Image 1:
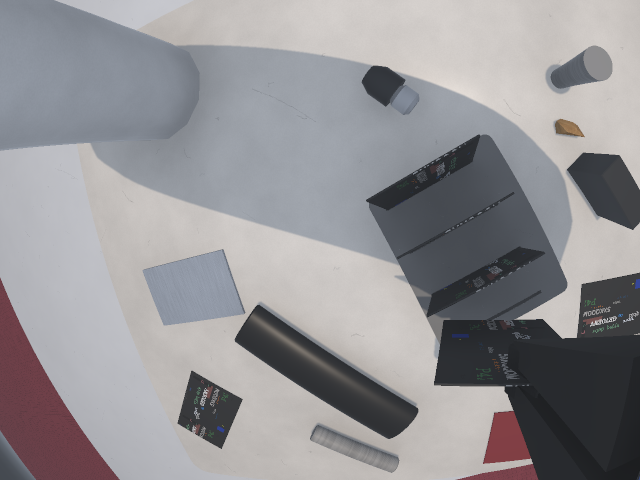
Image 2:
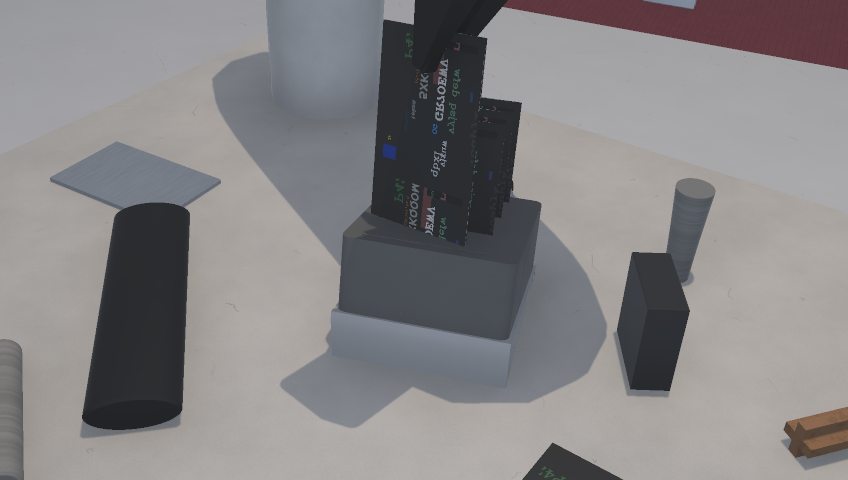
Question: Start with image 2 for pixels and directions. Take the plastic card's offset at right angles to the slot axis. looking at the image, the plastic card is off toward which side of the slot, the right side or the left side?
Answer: the left side
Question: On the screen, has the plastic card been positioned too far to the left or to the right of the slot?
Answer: It has been positioned too far to the left.
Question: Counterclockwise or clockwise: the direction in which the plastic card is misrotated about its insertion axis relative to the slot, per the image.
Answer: clockwise
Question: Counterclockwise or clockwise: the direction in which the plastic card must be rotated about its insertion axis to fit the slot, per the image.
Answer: counterclockwise
